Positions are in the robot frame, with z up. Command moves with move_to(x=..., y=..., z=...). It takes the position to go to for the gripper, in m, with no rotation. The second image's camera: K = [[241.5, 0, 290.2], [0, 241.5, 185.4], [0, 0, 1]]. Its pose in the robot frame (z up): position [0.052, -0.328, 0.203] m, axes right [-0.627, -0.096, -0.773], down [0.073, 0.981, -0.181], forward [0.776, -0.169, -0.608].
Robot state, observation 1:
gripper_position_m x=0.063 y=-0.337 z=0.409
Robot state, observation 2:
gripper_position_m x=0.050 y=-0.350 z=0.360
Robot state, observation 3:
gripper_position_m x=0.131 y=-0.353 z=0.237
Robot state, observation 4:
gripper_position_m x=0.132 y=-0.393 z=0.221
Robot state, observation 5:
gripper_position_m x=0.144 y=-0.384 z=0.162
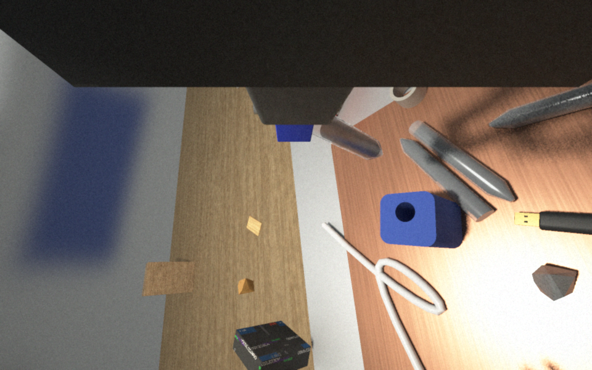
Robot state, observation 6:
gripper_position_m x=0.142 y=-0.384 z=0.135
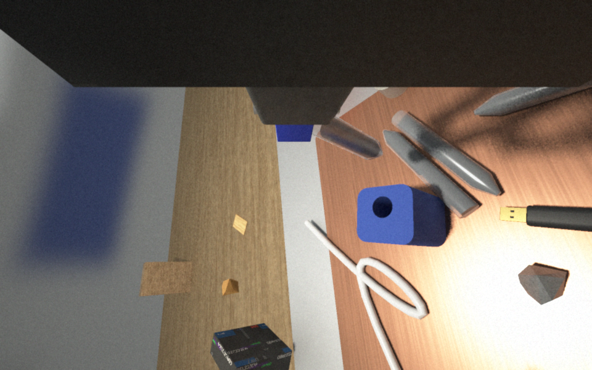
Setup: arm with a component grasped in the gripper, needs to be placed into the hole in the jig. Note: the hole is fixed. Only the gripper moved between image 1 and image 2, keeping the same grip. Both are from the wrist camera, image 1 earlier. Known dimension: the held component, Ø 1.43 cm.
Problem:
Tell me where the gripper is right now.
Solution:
x=0.142 y=-0.384 z=0.135

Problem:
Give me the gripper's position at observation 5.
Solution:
x=0.144 y=-0.384 z=0.162
